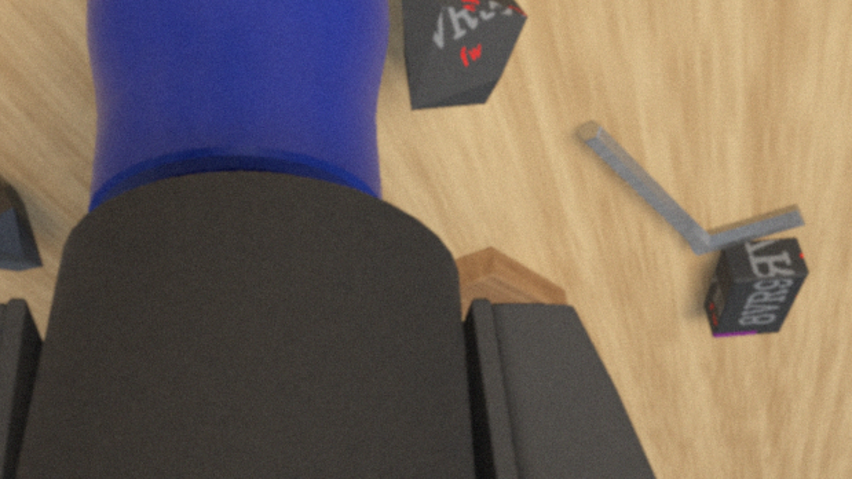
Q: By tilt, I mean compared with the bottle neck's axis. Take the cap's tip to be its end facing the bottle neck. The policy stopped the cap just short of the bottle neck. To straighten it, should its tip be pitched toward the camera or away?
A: Its tip should be pitched toward the camera.
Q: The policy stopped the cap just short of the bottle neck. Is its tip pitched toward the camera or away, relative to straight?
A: Its tip is pitched away from the camera.
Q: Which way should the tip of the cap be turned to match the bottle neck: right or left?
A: Left
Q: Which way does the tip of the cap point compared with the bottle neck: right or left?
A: Right
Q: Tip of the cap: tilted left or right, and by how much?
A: Right by 4°
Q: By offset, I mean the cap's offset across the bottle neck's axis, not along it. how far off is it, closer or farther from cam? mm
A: closer, 8 mm
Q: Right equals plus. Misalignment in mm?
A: 2 mm
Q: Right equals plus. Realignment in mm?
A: -2 mm
